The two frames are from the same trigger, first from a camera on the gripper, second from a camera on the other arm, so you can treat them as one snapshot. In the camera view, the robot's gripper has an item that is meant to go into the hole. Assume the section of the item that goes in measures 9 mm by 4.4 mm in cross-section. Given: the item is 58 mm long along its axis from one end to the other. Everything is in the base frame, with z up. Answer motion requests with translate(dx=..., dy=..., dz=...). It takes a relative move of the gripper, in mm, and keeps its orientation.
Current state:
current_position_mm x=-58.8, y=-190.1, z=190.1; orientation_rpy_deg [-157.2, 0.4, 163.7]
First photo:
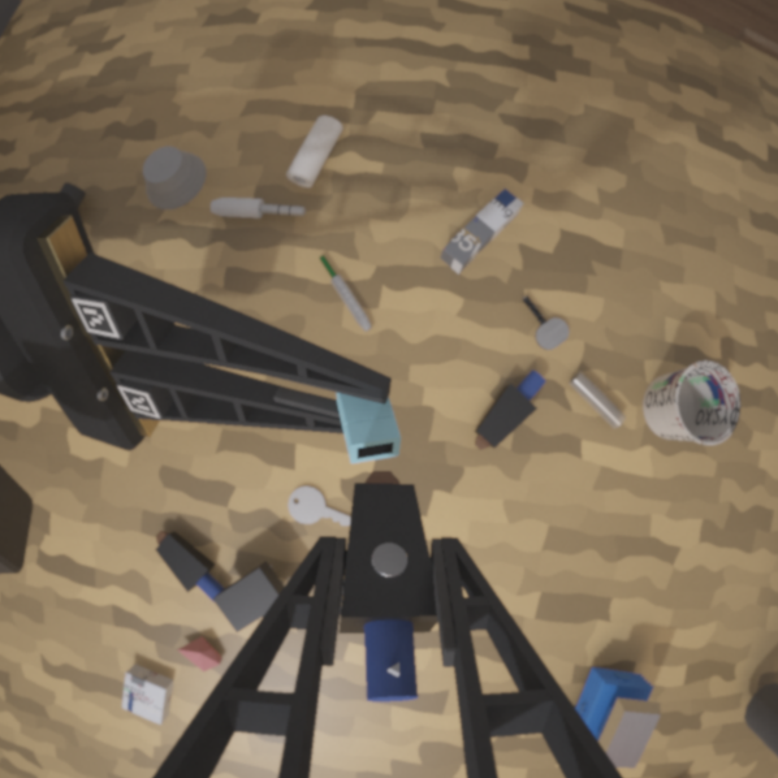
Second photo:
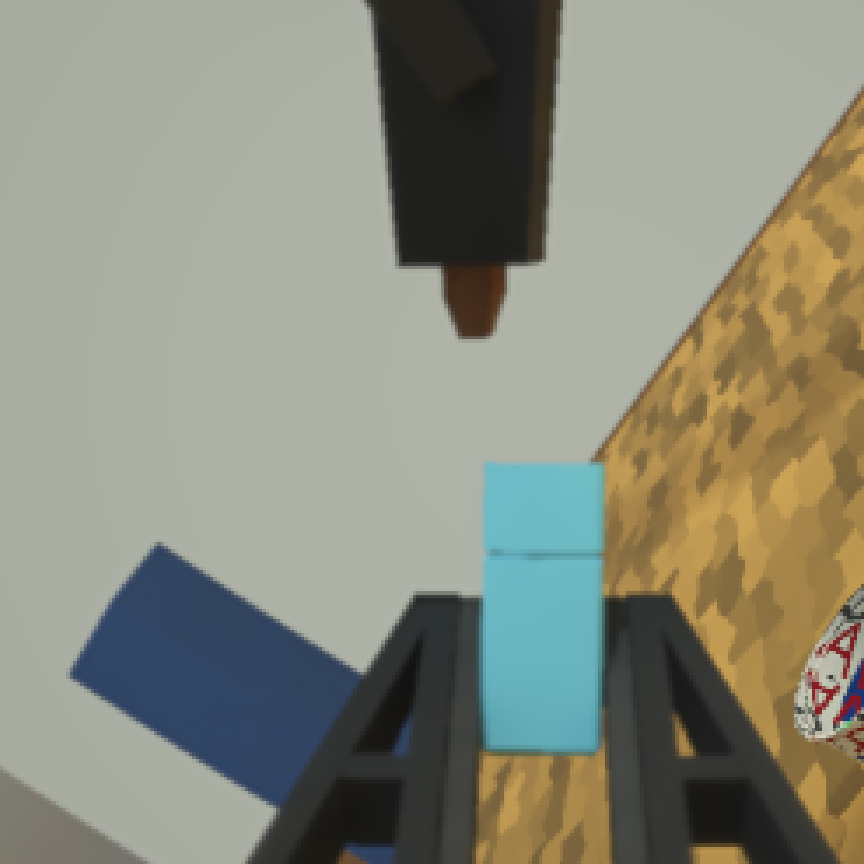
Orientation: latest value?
[-157.2, 0.4, 163.7]
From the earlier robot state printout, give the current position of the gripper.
x=-58.8, y=-190.1, z=190.1
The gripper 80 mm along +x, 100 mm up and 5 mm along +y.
translate(dx=80.0, dy=5.0, dz=100.0)
